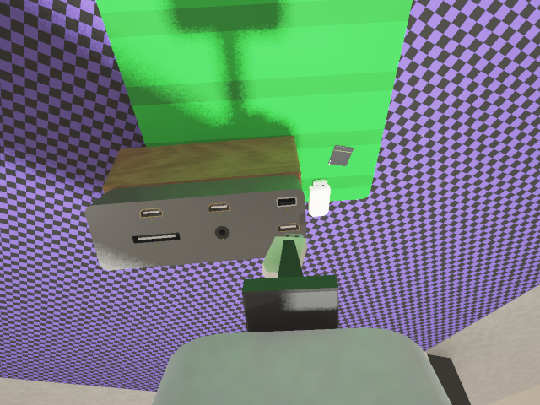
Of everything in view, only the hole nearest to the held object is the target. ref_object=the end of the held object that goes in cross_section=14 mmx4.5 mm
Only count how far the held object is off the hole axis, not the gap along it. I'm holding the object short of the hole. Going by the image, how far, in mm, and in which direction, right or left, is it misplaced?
2.2 mm, right

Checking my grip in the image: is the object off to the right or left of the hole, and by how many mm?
Right, 2.2 mm
